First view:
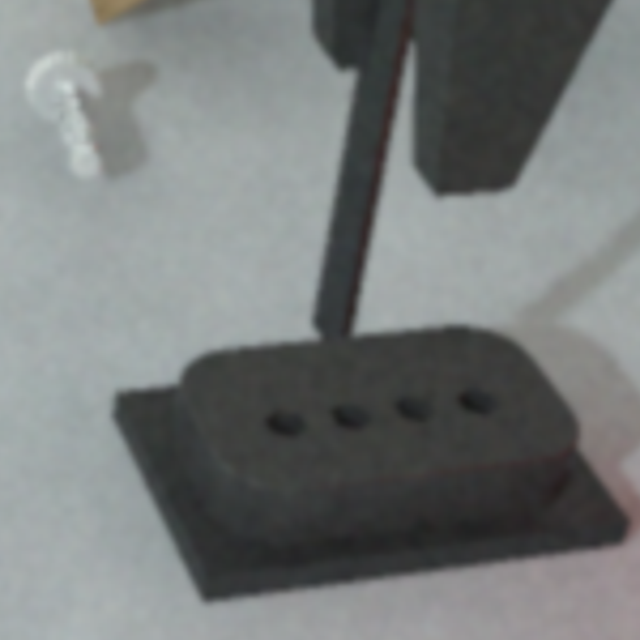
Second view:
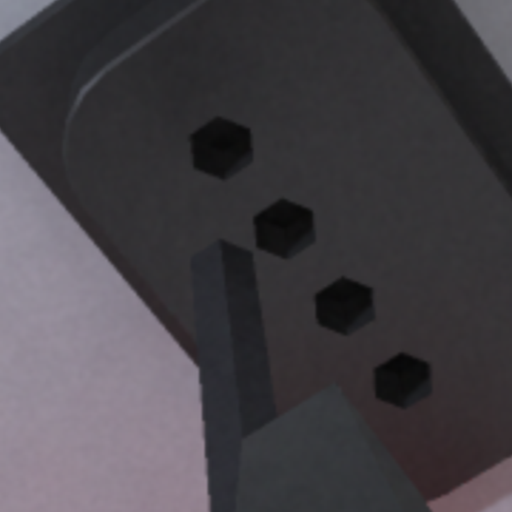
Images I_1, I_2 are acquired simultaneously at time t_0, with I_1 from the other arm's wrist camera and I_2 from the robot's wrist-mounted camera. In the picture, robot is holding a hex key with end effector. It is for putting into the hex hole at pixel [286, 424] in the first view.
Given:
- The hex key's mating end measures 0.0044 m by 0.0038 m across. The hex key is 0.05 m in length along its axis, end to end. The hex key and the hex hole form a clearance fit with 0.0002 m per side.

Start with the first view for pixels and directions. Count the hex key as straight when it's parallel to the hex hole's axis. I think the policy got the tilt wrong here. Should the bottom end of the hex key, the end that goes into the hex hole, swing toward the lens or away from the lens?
away
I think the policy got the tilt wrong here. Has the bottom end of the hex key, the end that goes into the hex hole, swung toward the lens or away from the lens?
toward
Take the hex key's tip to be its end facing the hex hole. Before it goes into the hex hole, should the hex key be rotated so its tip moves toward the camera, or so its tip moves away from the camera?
It should be rotated so its tip moves away from the camera.
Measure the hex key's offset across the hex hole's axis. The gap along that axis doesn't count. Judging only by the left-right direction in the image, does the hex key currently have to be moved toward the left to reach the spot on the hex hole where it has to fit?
Yes
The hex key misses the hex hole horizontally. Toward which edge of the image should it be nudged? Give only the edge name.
left
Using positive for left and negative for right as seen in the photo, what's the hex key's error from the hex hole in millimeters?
-2.6 mm
